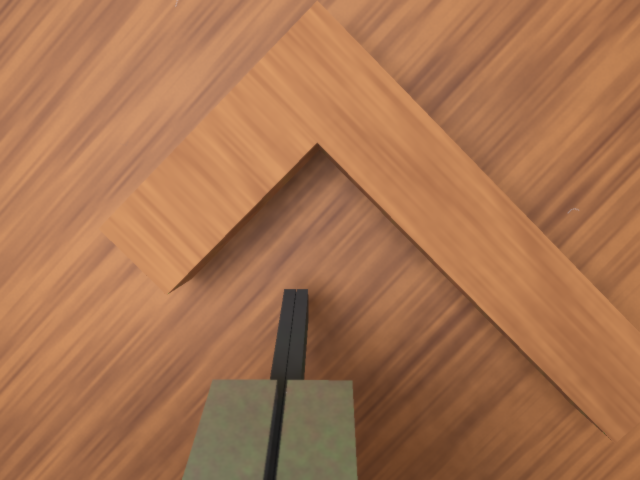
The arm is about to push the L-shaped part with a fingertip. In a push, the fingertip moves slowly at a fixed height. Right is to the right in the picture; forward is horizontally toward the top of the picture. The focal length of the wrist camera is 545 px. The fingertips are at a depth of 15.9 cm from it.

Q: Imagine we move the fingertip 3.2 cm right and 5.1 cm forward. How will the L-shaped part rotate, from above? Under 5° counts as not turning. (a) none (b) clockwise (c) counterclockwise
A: b

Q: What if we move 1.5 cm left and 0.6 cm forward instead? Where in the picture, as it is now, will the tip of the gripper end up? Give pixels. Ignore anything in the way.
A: [244, 282]

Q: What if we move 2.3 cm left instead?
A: [218, 302]

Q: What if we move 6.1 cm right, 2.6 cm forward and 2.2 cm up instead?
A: [540, 218]
